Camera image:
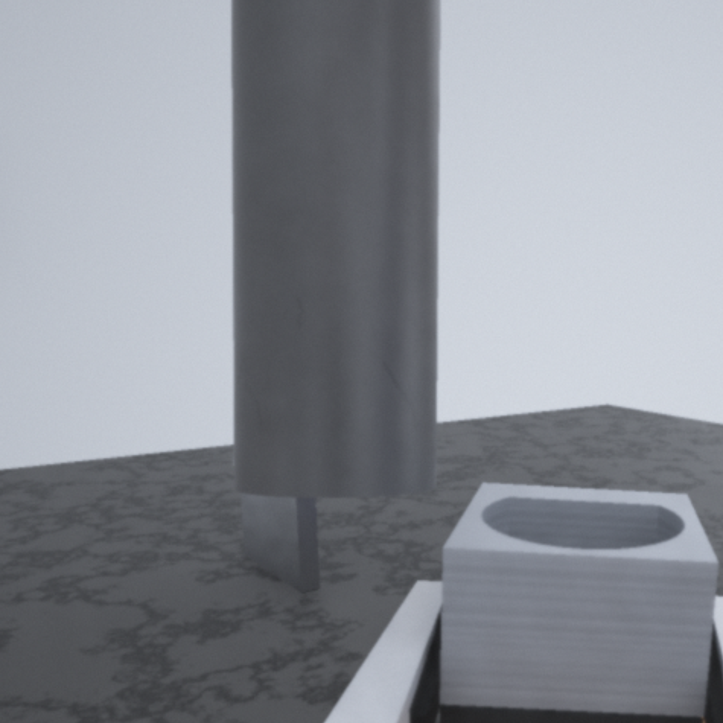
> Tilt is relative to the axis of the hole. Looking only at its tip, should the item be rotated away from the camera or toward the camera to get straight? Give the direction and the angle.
Away from the camera, 8.5°
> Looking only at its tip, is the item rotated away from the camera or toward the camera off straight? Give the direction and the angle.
Toward the camera, 8.5°
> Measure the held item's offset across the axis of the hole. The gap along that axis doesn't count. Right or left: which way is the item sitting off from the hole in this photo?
left
